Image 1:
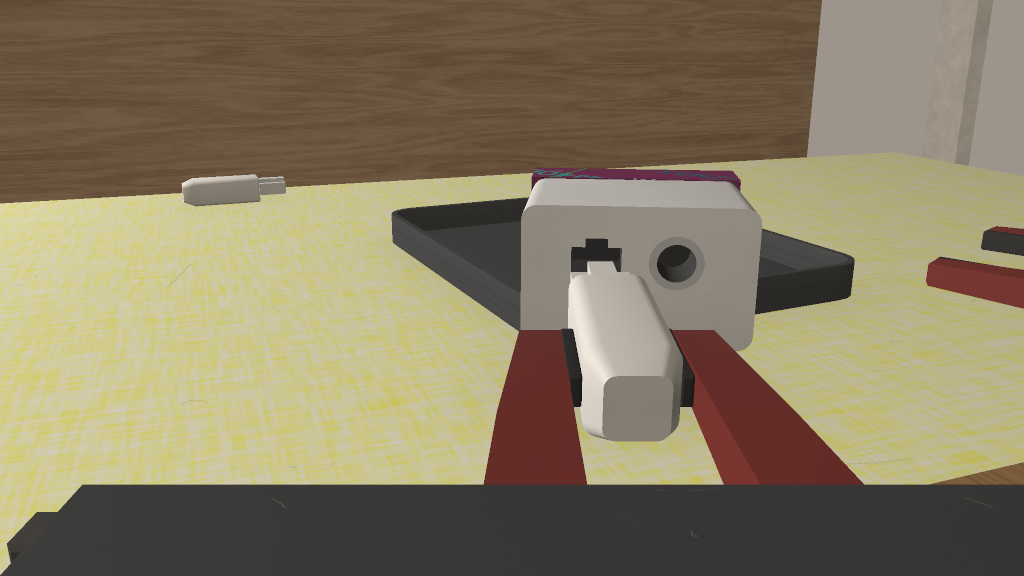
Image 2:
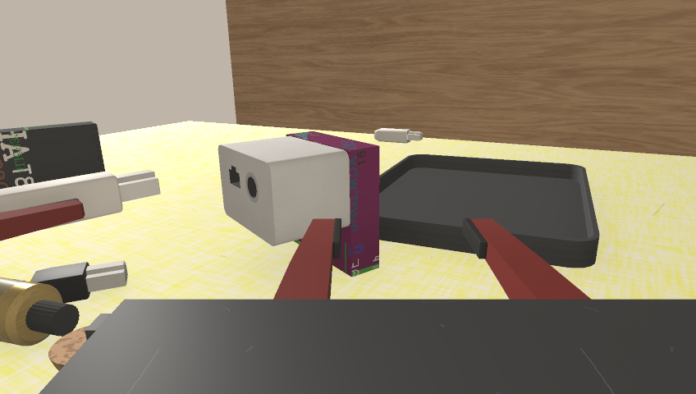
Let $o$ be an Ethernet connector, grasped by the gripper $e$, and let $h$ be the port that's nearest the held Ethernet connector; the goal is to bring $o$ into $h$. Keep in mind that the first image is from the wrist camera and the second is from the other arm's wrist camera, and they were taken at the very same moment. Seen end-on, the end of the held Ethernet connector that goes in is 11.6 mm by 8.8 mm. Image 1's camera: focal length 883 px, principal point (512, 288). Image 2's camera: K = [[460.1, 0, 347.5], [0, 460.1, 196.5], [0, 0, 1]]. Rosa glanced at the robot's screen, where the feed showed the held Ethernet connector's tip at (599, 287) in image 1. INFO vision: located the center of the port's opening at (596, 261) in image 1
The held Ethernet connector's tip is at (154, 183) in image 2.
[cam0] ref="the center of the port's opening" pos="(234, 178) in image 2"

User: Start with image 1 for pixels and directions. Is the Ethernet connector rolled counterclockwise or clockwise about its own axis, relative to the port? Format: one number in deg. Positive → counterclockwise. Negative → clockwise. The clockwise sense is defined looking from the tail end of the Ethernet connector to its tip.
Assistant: 0
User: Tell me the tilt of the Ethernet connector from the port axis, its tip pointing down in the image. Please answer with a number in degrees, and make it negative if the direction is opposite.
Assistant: -1
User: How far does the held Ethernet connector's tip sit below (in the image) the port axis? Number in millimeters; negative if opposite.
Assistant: -3.9
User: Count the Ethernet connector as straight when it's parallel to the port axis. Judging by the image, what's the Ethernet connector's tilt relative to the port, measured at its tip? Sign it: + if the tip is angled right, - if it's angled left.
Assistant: -6°
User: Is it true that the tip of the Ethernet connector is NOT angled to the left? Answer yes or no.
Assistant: no
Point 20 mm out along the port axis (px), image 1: (595, 285)
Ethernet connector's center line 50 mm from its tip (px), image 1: (631, 389)
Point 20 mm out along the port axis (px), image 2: (190, 186)
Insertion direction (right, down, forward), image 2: [0.81, -0.18, 0.55]
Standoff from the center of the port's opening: 34.4 mm
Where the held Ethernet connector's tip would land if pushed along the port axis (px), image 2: (234, 170)
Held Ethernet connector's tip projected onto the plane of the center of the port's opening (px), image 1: (599, 246)
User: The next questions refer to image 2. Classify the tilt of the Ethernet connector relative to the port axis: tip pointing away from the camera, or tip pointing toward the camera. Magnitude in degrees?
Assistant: Away, 5°
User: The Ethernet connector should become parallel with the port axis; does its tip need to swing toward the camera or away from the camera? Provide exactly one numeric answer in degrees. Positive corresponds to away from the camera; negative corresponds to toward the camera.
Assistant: -5
